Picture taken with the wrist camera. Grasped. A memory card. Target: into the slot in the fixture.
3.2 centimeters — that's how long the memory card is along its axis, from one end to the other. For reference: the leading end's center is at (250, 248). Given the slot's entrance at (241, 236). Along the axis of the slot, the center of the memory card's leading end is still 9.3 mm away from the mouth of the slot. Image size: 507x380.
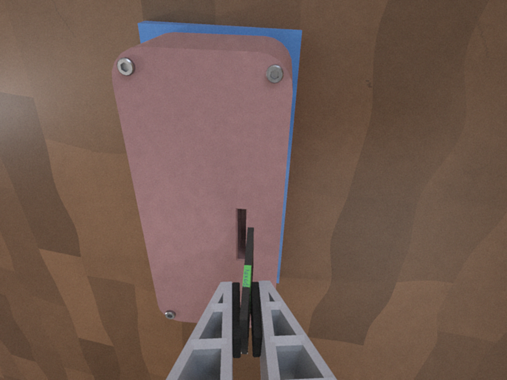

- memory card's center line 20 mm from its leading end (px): (246, 300)
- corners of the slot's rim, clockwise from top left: (237, 209), (246, 210), (245, 260), (237, 259)
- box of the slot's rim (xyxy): [237, 209, 246, 260]
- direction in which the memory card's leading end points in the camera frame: [0.05, -0.69, 0.72]
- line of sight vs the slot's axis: 41 degrees
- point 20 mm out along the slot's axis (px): (234, 274)
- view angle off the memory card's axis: 53 degrees
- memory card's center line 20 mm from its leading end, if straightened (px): (244, 292)
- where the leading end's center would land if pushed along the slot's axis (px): (253, 232)
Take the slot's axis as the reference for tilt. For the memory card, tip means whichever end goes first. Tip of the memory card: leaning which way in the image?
Left
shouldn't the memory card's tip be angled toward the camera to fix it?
no
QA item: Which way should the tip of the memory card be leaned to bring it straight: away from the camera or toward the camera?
The tip should be leaned 11° away from the camera.
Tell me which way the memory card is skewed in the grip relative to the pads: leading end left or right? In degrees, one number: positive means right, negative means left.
6
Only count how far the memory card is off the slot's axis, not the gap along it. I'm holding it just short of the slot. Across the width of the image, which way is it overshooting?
To the right.
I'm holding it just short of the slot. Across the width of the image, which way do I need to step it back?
To the left.
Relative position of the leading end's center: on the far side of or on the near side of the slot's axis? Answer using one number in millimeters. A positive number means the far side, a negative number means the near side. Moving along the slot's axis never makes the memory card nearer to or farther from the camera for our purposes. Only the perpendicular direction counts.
-3.0
